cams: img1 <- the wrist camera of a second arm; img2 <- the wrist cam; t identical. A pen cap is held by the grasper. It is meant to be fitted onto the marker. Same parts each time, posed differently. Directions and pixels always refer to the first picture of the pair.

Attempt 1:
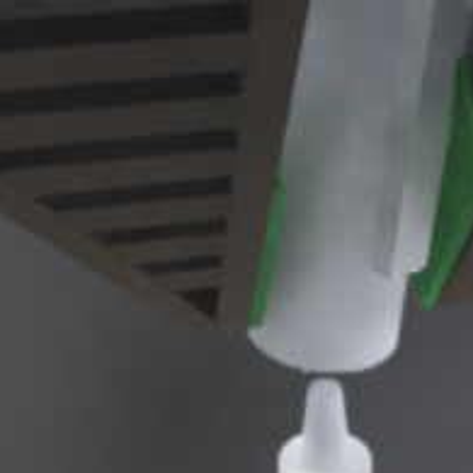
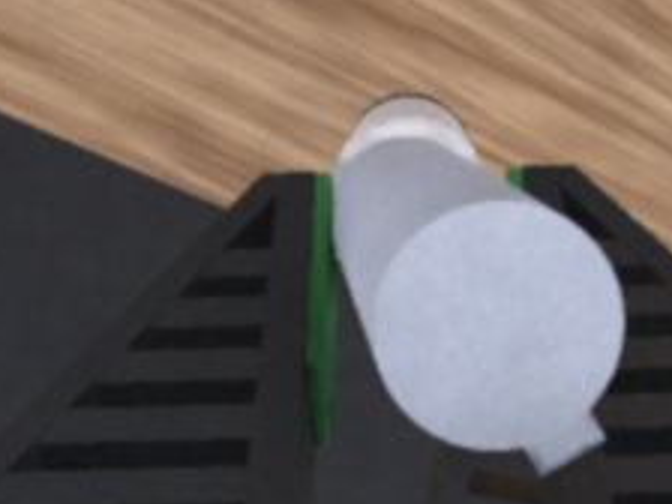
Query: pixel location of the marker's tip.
(325, 388)
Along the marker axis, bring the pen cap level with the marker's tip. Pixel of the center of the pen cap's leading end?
(321, 379)
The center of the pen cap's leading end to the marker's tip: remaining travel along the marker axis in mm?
5 mm

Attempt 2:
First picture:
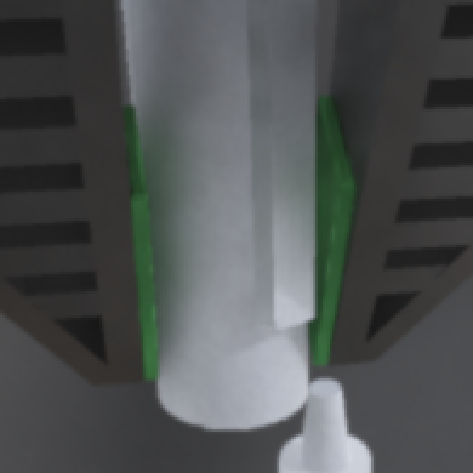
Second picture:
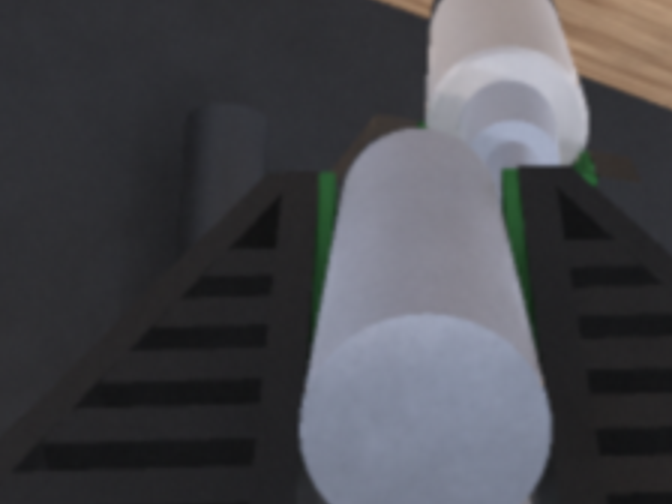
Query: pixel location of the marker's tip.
(325, 388)
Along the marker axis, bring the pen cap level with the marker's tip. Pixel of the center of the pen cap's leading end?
(234, 399)
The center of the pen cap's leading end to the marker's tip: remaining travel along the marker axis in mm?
1 mm

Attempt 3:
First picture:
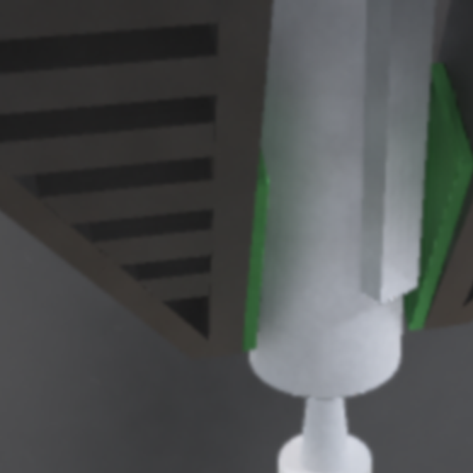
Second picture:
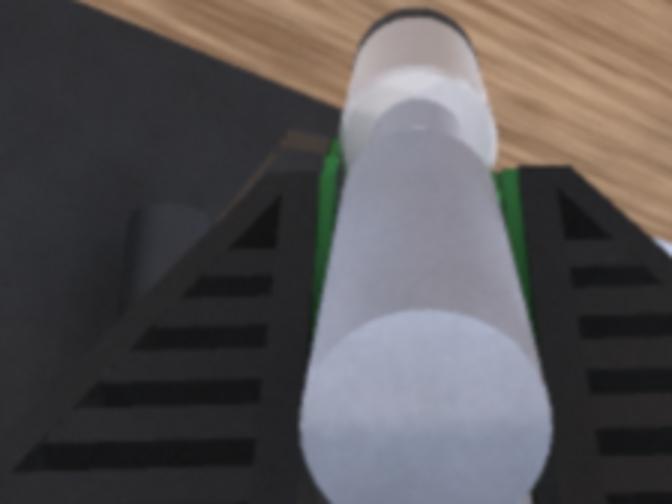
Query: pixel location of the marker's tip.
(325, 388)
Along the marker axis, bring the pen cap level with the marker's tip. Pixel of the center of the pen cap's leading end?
(324, 387)
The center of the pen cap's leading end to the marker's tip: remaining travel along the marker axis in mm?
3 mm

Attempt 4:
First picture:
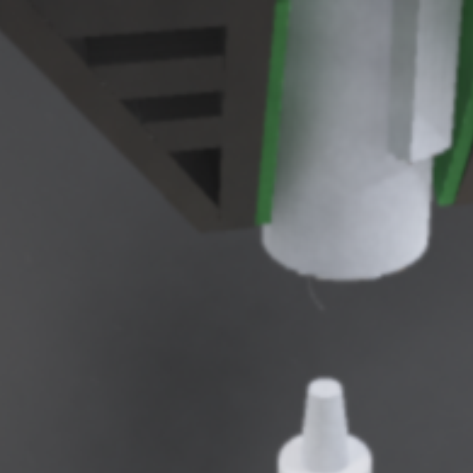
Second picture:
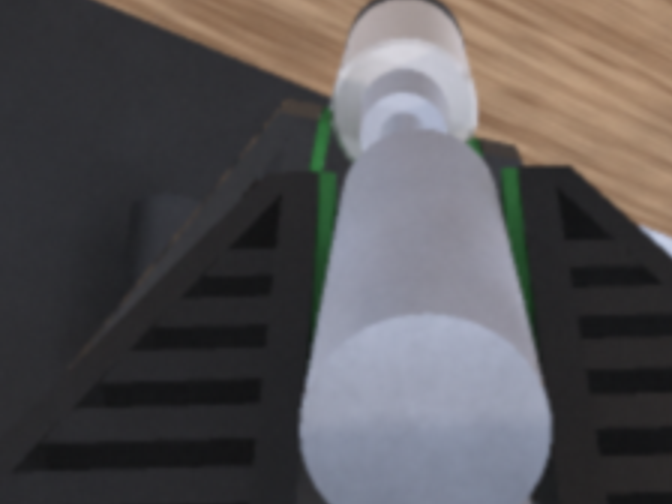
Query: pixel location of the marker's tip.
(325, 388)
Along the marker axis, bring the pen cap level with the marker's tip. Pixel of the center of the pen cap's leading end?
(343, 392)
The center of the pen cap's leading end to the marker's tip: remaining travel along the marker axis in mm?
16 mm

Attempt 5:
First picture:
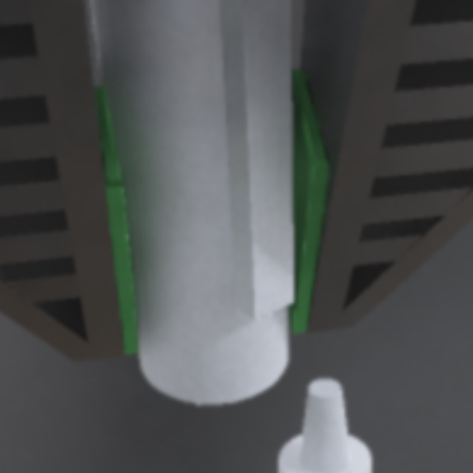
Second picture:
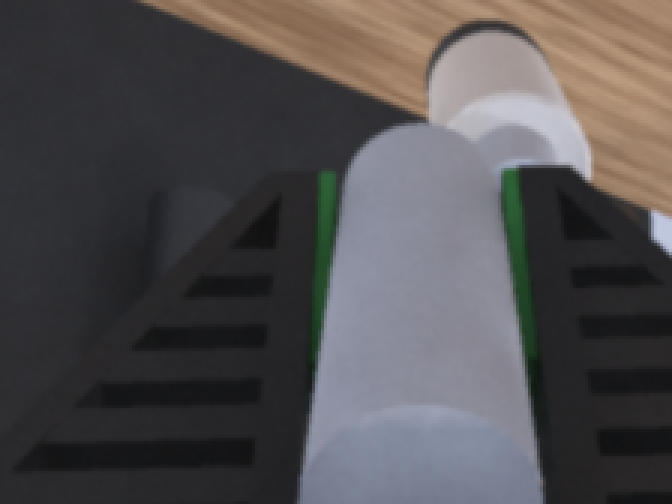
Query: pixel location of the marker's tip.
(325, 388)
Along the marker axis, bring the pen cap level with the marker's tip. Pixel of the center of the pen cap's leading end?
(216, 377)
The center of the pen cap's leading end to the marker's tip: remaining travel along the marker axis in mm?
2 mm

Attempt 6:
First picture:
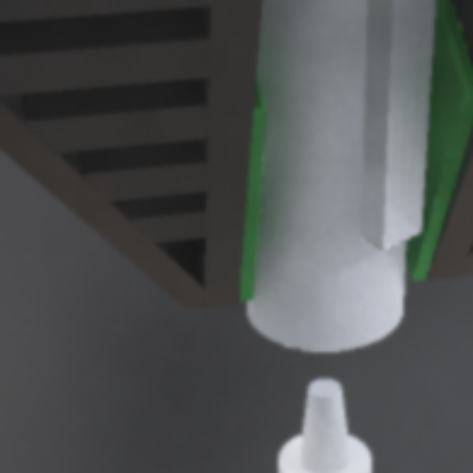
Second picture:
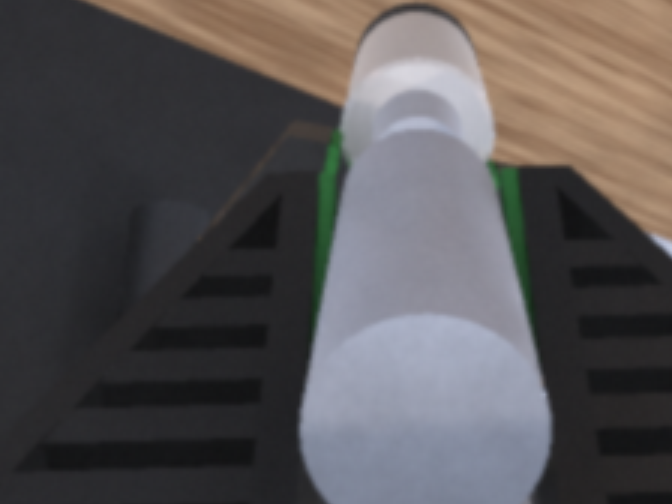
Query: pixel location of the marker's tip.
(325, 388)
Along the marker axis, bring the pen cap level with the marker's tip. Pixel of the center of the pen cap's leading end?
(325, 388)
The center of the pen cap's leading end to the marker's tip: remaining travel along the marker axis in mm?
8 mm
